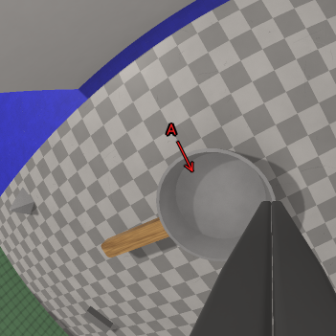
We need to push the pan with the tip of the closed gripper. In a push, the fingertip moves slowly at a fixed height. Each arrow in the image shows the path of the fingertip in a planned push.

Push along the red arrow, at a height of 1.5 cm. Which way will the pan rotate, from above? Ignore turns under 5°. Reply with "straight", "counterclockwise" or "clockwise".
straight
